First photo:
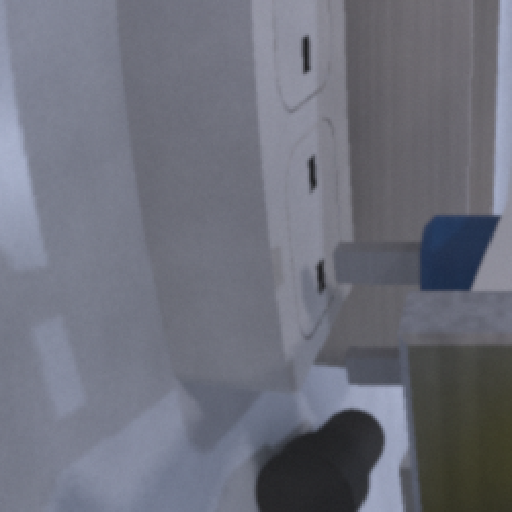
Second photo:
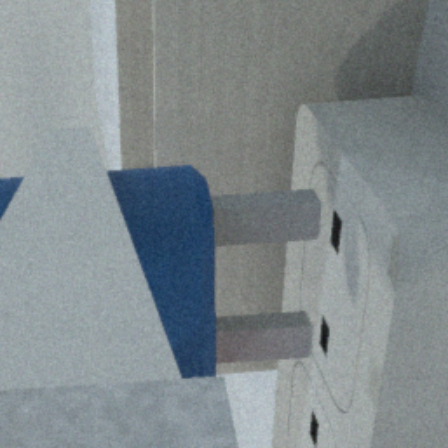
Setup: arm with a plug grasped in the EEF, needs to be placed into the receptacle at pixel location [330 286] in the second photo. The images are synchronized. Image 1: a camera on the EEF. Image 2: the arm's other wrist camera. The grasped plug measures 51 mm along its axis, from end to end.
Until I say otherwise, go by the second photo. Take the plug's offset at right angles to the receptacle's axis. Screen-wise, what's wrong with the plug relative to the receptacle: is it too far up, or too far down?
It's too far up on the screen.
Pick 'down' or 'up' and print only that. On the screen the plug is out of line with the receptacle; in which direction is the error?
up
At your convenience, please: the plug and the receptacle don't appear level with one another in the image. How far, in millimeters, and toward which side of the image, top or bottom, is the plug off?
Toward the top, 1.7 mm
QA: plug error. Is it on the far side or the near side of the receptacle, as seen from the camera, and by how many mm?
Near side, 17.8 mm
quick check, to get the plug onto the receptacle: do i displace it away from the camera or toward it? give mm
away from the camera, 17.8 mm
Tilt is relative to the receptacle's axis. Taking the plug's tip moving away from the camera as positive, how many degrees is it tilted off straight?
-3.8°
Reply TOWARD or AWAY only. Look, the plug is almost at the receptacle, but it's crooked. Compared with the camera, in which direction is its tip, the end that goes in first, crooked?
TOWARD
